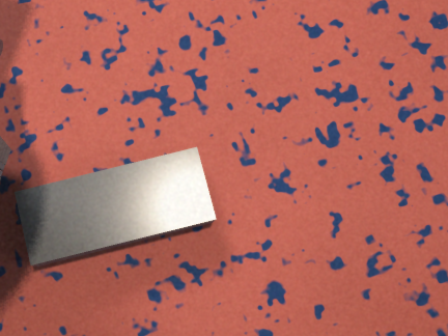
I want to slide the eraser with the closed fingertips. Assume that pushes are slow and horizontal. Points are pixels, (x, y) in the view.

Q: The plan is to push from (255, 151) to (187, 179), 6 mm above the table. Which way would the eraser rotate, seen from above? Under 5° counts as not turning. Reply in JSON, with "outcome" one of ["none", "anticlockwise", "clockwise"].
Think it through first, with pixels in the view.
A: In the view, it goes mostly left.
The center of mass is at (116, 207).
The push's line passes through the center of mass.
Pushing left, through the center of mass, slides it with almost no turn.
Answer: {"outcome": "none"}
